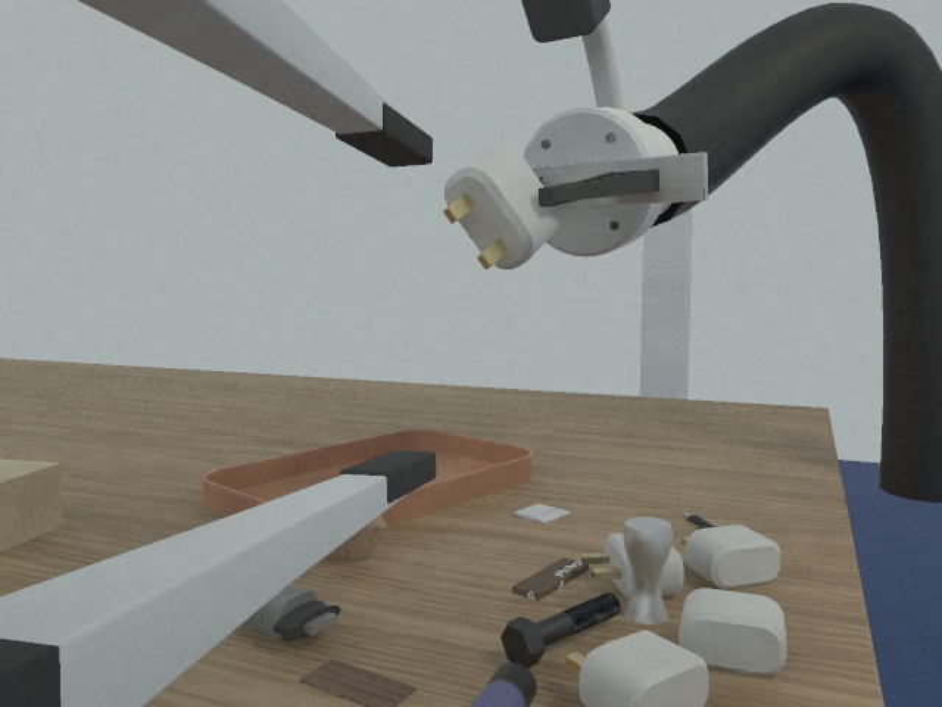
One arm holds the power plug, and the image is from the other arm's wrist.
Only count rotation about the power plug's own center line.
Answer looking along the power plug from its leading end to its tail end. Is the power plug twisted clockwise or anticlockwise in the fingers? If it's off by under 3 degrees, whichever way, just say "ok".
Anticlockwise
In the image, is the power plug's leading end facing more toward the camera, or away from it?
Toward
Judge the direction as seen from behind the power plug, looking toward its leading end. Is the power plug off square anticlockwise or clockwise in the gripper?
Clockwise
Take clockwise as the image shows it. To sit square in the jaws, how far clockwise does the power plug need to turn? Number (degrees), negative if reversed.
+27
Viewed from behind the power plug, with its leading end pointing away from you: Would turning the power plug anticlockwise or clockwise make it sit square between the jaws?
Anticlockwise
